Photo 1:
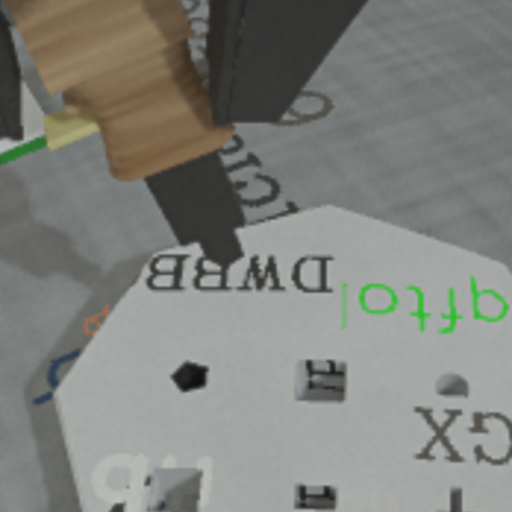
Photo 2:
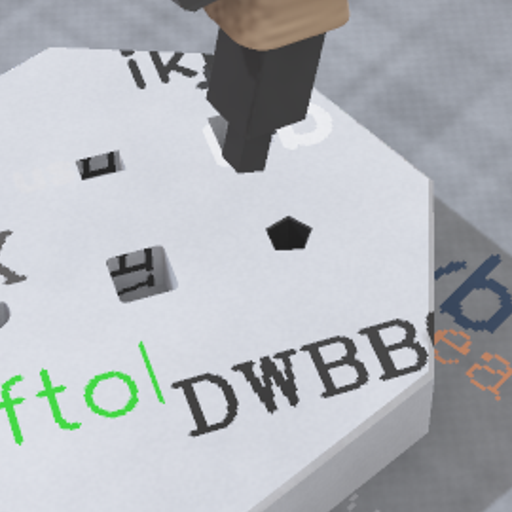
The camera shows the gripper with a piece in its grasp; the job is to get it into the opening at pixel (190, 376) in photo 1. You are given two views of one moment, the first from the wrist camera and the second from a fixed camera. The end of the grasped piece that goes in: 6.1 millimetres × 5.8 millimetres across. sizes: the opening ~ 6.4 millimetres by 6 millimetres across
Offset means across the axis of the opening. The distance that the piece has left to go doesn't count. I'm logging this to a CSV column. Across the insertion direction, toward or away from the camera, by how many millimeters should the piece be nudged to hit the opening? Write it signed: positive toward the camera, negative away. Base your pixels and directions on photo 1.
4

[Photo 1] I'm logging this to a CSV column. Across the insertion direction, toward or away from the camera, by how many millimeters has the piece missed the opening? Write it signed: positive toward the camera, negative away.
-4

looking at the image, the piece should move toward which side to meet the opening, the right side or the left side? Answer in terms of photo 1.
the left side

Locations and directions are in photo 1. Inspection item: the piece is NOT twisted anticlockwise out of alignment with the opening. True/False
False

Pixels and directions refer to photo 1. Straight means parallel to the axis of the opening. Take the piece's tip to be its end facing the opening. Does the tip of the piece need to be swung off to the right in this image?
No.

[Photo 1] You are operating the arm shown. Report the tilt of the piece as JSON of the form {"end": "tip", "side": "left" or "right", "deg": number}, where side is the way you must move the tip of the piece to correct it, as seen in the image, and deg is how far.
{"end": "tip", "side": "left", "deg": 11}

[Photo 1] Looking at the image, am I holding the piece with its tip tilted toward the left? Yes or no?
No
